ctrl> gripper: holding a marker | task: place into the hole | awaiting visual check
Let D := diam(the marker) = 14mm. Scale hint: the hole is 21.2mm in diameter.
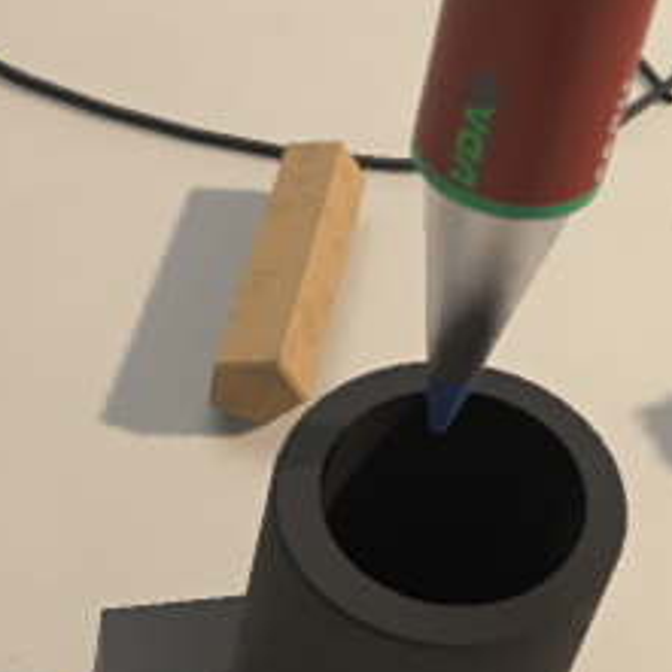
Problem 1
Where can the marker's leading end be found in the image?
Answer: (437, 427)
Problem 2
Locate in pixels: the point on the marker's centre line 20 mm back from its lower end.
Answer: (486, 241)
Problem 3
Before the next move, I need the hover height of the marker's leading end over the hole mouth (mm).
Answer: 1
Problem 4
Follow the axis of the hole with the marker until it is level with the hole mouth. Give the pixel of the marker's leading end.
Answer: (434, 435)
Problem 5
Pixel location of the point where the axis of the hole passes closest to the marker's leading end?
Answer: (460, 482)
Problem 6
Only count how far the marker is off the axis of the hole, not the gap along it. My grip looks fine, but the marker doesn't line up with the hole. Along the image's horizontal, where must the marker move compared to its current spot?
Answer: To the right of it.
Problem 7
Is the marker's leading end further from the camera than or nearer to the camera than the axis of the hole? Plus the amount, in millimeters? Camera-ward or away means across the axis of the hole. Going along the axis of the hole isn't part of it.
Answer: 5 mm further
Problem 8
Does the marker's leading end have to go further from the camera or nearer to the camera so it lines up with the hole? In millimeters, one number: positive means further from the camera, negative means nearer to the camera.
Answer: -5
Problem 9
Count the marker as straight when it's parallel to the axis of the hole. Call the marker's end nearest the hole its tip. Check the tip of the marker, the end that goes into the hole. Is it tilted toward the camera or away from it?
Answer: Toward the camera
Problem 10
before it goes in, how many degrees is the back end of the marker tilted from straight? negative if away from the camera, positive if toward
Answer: -3.9°
